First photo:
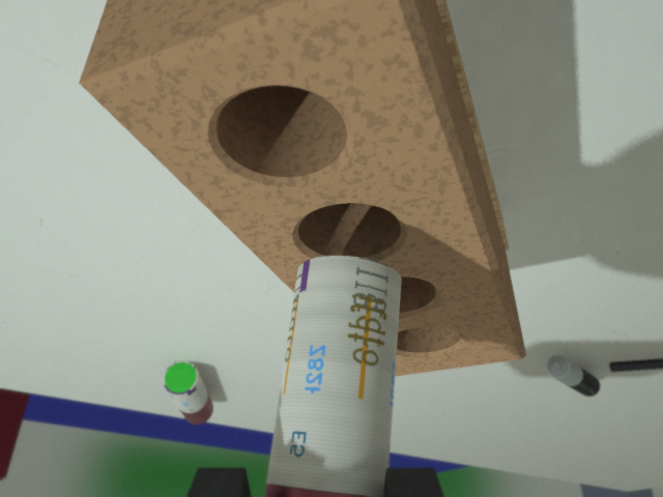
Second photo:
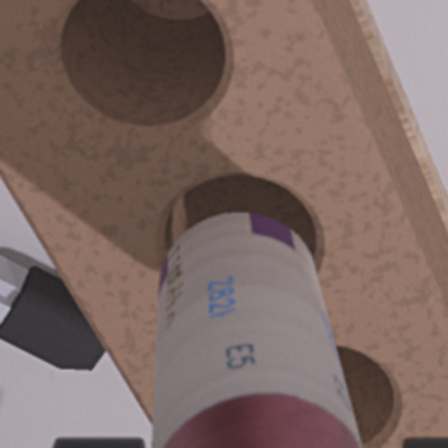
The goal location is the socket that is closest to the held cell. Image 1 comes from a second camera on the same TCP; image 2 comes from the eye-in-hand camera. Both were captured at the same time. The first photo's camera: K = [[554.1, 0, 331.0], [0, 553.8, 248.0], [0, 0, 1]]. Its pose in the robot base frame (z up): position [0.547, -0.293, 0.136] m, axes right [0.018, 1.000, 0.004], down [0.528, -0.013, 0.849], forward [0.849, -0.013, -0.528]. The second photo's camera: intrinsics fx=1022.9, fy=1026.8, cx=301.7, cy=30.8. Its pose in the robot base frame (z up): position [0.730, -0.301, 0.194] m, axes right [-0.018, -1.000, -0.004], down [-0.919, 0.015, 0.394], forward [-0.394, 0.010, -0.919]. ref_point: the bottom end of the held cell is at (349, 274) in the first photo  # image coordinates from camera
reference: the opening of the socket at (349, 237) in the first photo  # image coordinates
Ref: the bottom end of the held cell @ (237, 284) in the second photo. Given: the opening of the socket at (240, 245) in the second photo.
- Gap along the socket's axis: 8.9 mm
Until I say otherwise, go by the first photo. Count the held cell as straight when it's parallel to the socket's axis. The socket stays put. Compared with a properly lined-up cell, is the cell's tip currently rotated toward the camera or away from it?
The tip is rotated 8° toward the camera.
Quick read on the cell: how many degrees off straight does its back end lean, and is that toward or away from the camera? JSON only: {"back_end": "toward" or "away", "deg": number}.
{"back_end": "away", "deg": 8}
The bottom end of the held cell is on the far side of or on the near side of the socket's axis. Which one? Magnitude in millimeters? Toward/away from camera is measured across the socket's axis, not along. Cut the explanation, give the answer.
0.1 mm to the far side
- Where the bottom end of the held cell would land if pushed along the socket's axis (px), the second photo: (241, 245)
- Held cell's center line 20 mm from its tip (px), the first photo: (338, 373)
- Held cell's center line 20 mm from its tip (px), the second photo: (246, 369)
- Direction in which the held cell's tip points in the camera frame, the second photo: [-0.11, -0.25, 0.96]
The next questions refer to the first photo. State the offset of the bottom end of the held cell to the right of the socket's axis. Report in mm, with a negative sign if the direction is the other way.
-0.2
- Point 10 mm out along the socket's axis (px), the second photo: (235, 290)
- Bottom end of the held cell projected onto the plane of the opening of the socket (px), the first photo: (348, 237)
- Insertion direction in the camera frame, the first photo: [0.00, -0.85, 0.53]
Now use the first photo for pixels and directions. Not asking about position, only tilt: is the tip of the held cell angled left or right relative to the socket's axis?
Right
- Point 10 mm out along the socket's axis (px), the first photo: (350, 278)
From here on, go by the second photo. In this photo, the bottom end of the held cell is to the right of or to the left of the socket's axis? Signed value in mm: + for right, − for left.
0.2
